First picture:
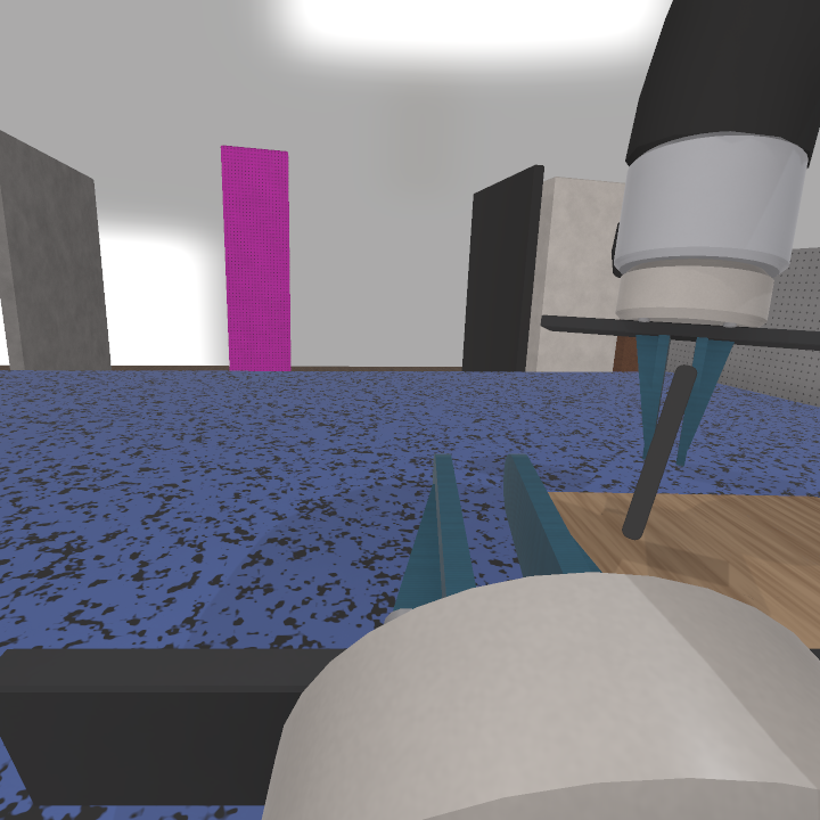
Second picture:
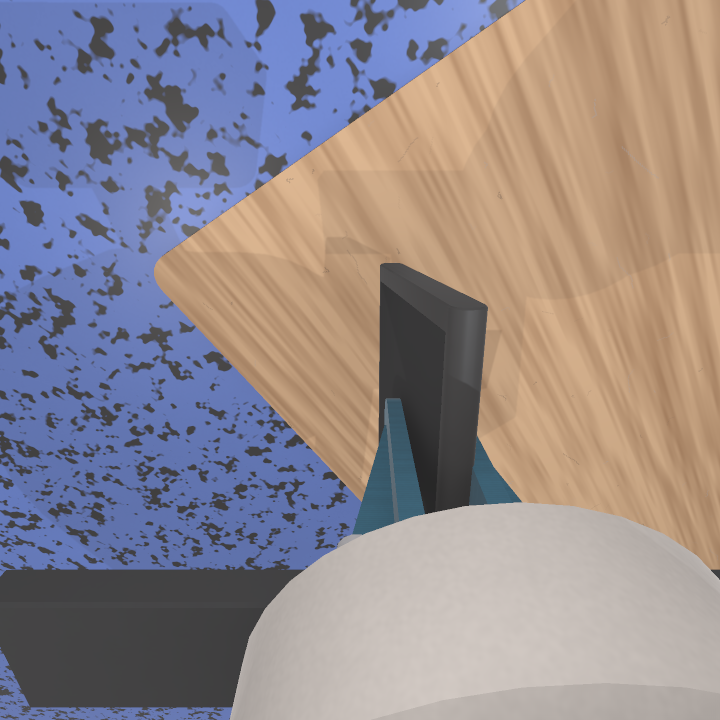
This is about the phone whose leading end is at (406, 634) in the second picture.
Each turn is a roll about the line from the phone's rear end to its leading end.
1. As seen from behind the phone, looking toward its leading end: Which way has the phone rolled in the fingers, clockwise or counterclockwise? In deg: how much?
Counterclockwise, 8°
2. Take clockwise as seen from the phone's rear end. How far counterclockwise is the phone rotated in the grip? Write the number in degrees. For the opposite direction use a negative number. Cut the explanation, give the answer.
+8
